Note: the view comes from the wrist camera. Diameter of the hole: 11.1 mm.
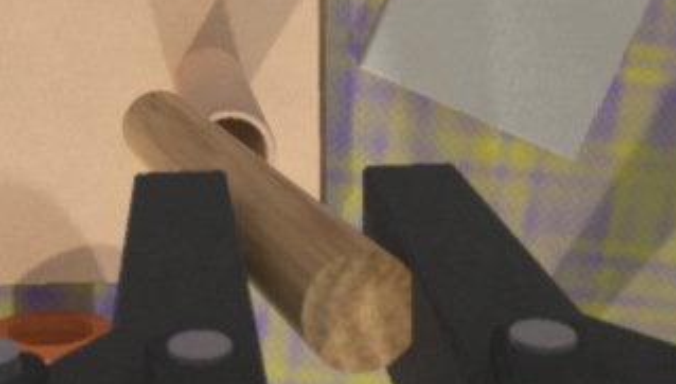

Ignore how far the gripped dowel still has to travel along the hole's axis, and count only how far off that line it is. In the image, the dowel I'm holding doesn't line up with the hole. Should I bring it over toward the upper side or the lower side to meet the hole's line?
lower
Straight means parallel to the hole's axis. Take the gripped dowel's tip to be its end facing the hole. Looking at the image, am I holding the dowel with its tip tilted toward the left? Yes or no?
Yes
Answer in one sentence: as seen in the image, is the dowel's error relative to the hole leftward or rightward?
Its error is leftward.
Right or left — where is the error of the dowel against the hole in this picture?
Left
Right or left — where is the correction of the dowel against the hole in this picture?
Right
